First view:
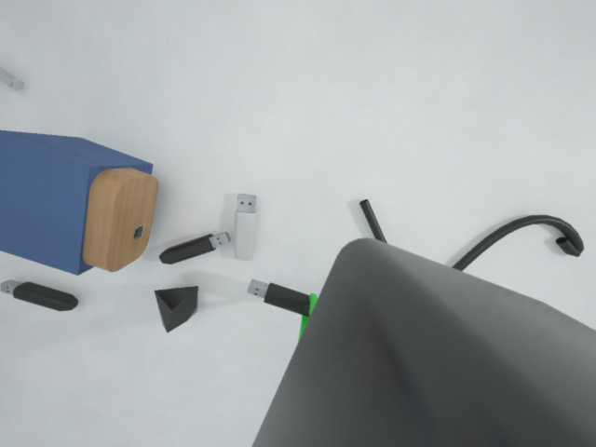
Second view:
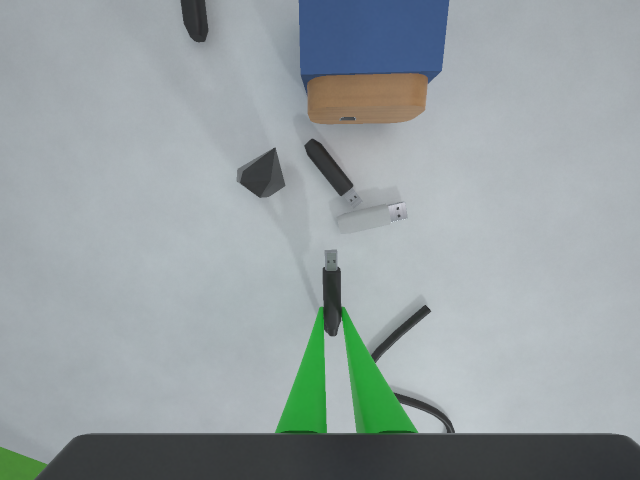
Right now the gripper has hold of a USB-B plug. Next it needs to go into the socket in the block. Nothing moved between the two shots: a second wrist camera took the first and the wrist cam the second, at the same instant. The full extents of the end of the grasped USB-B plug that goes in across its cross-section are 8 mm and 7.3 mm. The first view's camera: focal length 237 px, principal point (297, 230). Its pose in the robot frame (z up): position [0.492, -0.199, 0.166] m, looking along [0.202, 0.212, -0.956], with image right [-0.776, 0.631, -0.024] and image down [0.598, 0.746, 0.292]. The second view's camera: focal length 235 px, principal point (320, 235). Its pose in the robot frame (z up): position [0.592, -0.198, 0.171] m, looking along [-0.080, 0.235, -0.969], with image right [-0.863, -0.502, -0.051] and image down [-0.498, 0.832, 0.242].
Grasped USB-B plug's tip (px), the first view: (249, 286)
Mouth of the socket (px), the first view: (138, 232)
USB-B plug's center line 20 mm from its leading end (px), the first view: (278, 295)
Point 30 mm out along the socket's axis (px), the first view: (184, 248)
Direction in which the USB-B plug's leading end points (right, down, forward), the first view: [-0.94, -0.32, -0.04]
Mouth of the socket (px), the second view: (347, 118)
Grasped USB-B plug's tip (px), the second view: (331, 251)
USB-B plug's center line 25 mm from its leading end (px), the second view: (331, 288)
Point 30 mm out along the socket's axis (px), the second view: (346, 173)
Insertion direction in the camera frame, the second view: [-0.01, -0.97, -0.24]
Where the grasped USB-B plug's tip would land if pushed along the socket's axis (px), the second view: (331, 117)
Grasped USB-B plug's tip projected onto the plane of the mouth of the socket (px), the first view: (132, 247)
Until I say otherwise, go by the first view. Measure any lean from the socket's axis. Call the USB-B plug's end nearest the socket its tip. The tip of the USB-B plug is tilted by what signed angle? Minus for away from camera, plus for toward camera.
-2°
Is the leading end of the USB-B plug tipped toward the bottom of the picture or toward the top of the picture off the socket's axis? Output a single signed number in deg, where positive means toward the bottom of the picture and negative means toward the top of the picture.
0
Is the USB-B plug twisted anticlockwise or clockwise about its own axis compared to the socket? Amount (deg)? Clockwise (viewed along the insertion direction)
3 deg clockwise
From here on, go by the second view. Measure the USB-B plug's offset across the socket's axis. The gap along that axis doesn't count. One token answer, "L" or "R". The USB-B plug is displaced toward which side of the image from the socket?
L
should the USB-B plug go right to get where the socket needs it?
yes
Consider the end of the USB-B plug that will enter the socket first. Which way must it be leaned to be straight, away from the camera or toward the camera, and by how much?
Toward the camera, 2°
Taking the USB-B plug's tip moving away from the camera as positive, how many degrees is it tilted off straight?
2°
